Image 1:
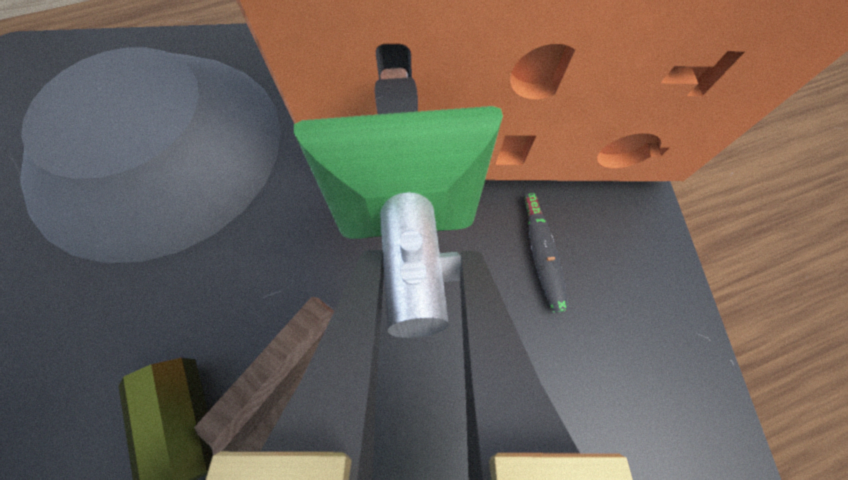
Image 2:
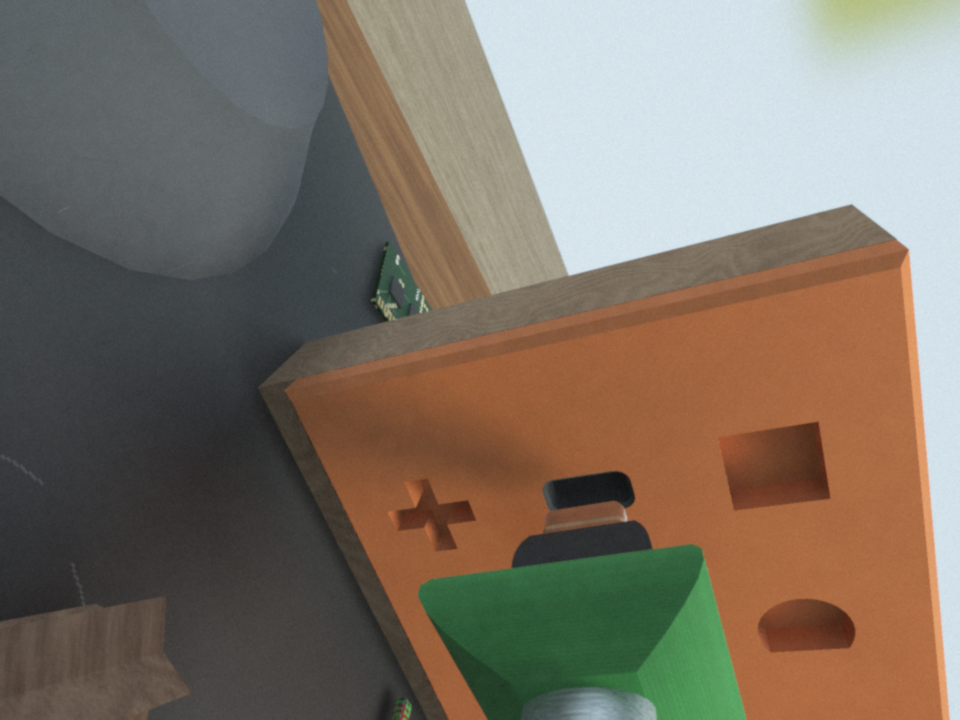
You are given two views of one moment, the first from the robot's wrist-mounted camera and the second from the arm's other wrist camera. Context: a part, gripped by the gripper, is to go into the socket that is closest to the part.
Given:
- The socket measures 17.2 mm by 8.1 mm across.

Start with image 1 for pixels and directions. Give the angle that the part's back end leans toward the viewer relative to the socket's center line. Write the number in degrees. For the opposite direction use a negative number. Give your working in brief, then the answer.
Tip at (395, 91)
50 mm back along its center line: (410, 252)
If it were straight, that would be at (387, 256)
The difference has a component of 3.6 px toward the viewer
At about 1.51 px/mm, that's 3.6 / 1.51 = 2.4 mm
Its back end leans asin(2.4 / 50) = 3° that way, so its tip points away from the viewer
Answer: 3

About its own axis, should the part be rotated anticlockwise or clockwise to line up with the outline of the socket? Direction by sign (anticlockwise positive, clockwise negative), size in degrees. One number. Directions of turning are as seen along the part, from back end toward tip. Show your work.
Across its tip, its midline runs from (383, 92) to (407, 90)
Matched to the socket, that would run from (383, 92) to (407, 90)
So it's rolled about 0°
Answer: 0

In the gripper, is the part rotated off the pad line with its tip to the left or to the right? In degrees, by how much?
6° left

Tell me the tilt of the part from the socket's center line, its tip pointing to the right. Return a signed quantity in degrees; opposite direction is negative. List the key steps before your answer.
Tip at (395, 91)
50 mm back along its center line: (410, 252)
If it were straight, that would be at (387, 256)
The difference has a component of 22.7 px to the right
At about 4.34 px/mm, that's 22.7 / 4.34 = 5.2 mm
Its back end leans asin(5.2 / 50) = 6° that way, so its tip points to the left
Answer: -6
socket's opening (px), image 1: (394, 72)
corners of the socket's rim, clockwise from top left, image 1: (377, 46), (407, 46), (409, 94), (383, 94)
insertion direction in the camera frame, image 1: [0.01, -0.92, 0.38]
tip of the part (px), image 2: (586, 517)
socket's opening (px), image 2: (588, 494)
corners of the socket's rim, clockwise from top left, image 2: (544, 484), (623, 472), (632, 504), (554, 514)
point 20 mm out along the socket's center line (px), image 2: (581, 560)
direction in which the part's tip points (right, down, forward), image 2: [0.14, -0.52, 0.84]
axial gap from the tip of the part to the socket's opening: 7.3 mm
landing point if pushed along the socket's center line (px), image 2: (588, 495)
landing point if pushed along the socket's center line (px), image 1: (396, 72)
